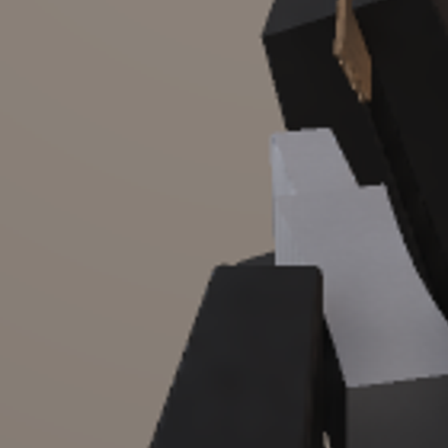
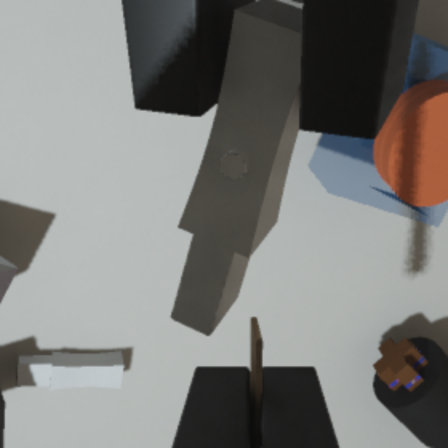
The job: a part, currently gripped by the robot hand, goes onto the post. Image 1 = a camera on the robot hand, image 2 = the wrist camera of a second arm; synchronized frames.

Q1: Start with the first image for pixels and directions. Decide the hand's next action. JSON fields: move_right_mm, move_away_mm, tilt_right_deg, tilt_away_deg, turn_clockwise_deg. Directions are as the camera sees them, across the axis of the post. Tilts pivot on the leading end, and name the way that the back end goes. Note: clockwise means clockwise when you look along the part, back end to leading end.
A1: {"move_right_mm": 3.8, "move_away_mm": -7.3, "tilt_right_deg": -14, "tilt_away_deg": 4, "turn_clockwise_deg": -27}
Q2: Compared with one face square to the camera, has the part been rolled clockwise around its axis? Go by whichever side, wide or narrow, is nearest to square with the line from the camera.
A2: Yes
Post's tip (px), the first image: (352, 77)
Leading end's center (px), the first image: (301, 182)
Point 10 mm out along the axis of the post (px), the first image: (349, 130)
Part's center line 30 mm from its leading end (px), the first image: (385, 379)
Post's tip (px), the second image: (256, 327)
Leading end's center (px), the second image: (204, 308)
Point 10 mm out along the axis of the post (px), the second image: (257, 260)
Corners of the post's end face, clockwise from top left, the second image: (250, 316), (256, 315), (262, 339), (256, 340)
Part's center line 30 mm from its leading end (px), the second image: (269, 86)
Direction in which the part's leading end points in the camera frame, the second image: [-0.25, 0.91, 0.34]
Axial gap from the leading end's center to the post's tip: 6 mm
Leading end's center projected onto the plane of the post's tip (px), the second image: (205, 350)
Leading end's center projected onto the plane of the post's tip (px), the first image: (304, 148)
